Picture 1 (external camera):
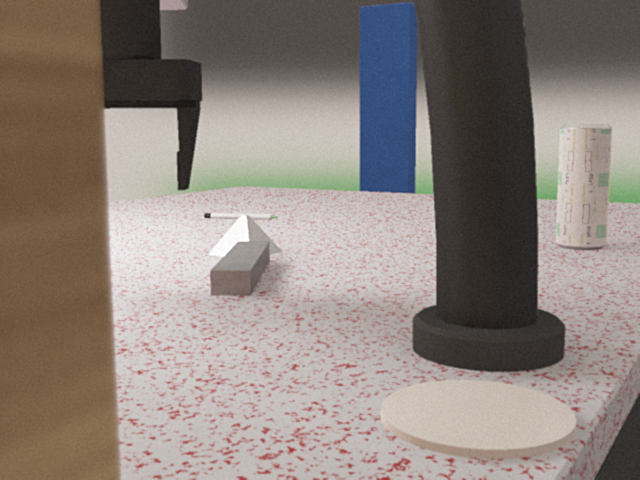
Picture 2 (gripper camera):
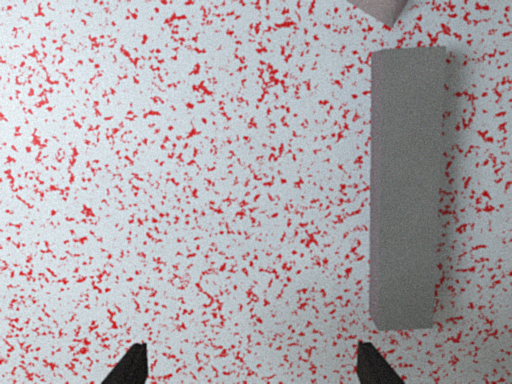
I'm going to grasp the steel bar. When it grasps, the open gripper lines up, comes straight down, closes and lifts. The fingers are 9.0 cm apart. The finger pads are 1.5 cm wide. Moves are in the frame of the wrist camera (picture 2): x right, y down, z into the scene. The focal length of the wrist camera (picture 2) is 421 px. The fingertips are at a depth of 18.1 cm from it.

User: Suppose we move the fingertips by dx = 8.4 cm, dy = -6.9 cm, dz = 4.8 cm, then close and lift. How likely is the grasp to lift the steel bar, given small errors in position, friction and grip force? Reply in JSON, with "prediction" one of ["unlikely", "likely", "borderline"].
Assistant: {"prediction": "borderline"}

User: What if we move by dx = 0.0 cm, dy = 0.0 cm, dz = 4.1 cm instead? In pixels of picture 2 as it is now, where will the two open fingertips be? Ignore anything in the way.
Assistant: (167, 327) and (337, 326)

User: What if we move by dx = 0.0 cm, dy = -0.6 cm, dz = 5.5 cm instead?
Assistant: (173, 308) and (333, 307)
